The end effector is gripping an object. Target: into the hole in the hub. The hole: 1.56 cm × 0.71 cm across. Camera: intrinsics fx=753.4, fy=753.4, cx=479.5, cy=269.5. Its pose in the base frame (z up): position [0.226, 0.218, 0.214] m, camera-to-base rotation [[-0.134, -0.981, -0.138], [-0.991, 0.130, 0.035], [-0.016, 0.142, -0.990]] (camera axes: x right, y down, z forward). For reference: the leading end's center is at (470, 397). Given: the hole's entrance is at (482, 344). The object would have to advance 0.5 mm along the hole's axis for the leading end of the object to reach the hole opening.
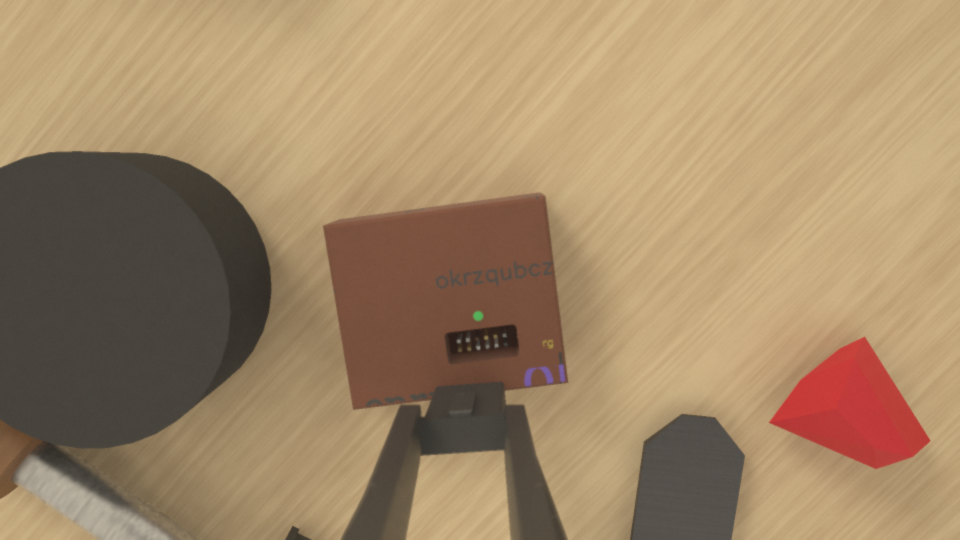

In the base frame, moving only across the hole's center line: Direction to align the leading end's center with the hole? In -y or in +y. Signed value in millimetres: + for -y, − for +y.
+4.0
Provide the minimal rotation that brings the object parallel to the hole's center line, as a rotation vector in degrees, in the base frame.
[2, 0, 0]
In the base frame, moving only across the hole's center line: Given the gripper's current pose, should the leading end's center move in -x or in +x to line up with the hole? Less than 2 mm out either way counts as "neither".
+x
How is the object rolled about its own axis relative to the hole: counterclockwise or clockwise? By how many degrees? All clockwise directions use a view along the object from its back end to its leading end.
Clockwise, 2.3°
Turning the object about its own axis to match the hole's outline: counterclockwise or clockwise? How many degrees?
Counterclockwise, 2.3°
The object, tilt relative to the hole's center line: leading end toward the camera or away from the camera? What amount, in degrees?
Toward, 0.5°
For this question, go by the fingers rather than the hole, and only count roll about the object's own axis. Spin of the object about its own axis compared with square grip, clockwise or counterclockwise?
Counterclockwise
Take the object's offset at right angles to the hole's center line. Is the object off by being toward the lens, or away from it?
Away from the lens, 11.9 mm.
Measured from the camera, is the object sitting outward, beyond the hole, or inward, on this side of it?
Outward
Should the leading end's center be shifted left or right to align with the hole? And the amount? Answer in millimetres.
Right, 1.6 mm
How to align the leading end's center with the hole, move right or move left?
Right
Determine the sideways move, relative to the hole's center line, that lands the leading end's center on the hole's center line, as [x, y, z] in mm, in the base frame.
[11.3, -4.0, 0.0]
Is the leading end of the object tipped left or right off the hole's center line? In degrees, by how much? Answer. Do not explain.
Right, 2.4°
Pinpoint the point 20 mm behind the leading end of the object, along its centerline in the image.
(463, 431)
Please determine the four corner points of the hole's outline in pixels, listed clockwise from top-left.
(443, 333), (516, 323), (520, 355), (448, 365)
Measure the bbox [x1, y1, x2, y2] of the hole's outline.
[443, 323, 520, 365]
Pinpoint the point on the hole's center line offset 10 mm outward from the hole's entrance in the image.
(481, 356)
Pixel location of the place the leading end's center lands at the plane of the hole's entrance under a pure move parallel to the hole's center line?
(470, 397)
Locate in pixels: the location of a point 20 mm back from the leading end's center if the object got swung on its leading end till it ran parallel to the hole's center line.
(468, 430)
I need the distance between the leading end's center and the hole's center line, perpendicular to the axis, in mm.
12.0 mm
